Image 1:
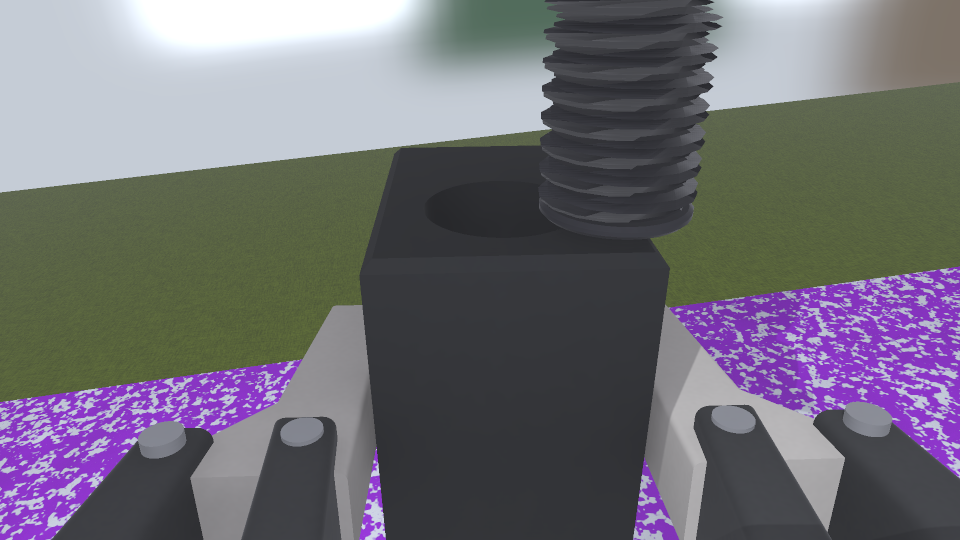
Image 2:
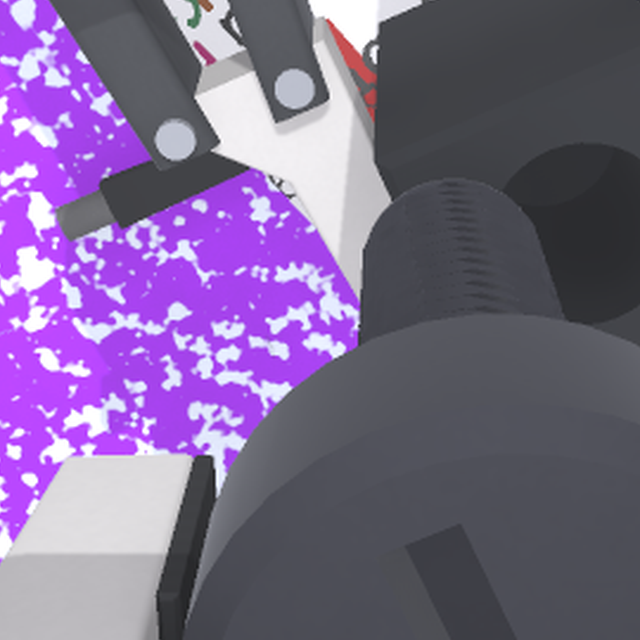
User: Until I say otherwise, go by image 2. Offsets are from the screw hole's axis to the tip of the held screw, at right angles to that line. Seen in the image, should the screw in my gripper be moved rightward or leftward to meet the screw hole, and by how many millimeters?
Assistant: Rightward, 14 mm

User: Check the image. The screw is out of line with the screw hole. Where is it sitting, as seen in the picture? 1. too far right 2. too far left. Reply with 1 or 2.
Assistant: 2
